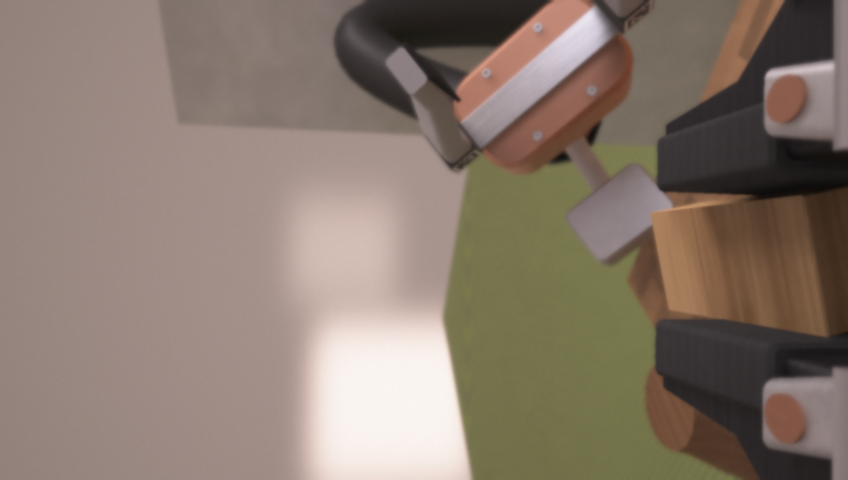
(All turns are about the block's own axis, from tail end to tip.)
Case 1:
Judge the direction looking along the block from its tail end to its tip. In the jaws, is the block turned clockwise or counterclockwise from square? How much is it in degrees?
counterclockwise, 12.3°
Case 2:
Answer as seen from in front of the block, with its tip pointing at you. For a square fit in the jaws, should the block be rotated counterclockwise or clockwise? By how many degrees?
counterclockwise, 12.3°
